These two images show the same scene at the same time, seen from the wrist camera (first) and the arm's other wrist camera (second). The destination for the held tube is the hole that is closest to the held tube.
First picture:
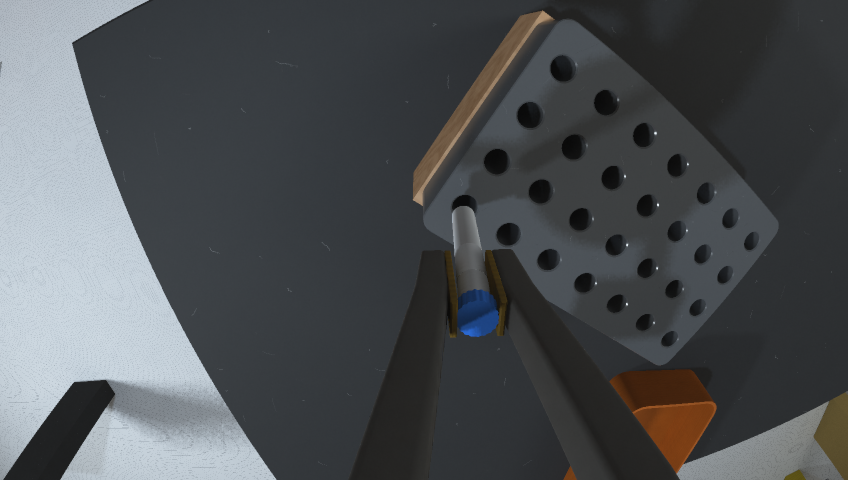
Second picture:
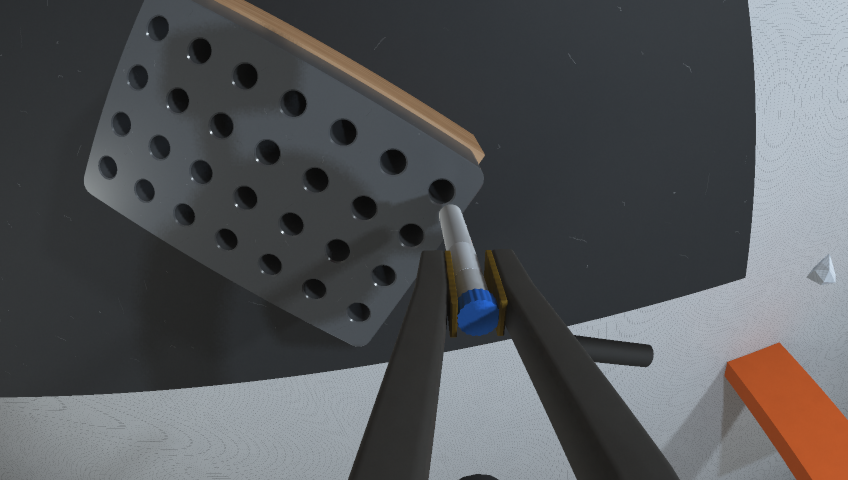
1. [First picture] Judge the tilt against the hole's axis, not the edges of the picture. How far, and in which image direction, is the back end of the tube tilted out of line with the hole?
2.1° to the left

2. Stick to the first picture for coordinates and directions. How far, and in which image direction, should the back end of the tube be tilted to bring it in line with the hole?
2.1° to the right

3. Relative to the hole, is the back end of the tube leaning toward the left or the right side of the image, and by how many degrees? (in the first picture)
Toward the left side, 2.1 degrees

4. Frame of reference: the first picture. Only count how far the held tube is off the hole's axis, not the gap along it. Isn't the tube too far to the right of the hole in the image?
No

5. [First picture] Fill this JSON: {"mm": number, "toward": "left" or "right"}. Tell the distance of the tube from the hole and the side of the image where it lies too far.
{"mm": 1.6, "toward": "left"}

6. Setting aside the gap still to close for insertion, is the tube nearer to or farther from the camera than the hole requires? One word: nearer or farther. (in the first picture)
nearer

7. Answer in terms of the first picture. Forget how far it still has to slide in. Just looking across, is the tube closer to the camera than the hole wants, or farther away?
closer
